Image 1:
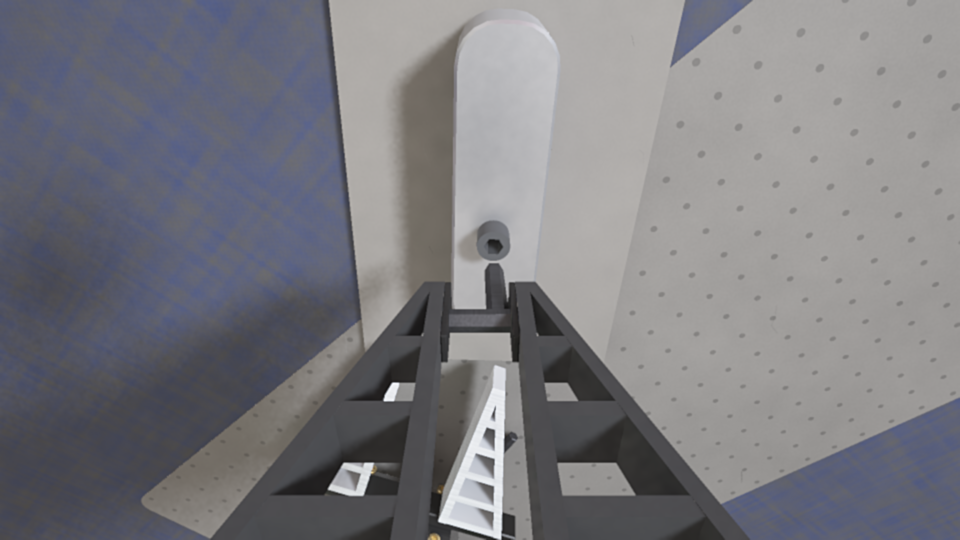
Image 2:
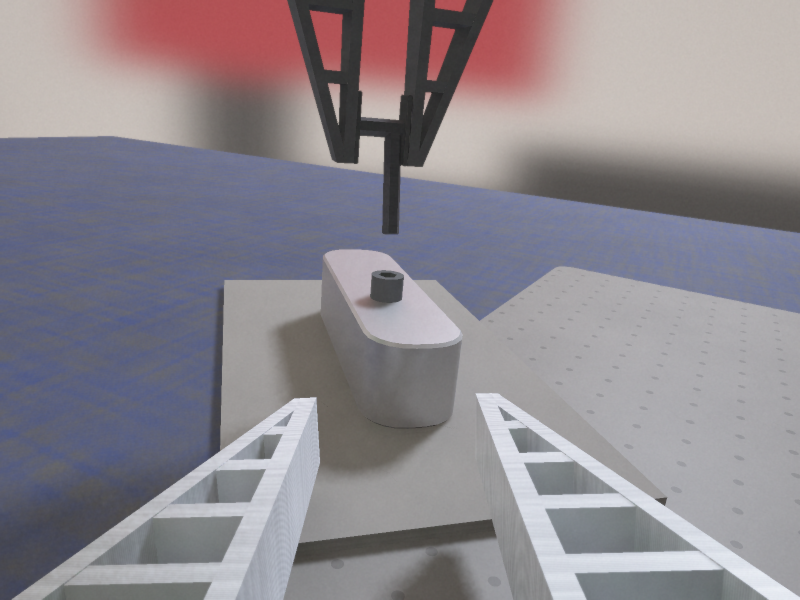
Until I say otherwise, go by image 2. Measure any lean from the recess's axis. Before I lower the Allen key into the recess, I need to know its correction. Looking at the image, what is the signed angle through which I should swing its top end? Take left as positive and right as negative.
-3°
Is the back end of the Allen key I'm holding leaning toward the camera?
No.
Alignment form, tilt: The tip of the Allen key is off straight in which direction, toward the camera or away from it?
The tip is off straight by 11° toward the camera.
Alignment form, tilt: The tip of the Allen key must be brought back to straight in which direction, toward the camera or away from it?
The tip must be brought back 11° away from the camera.
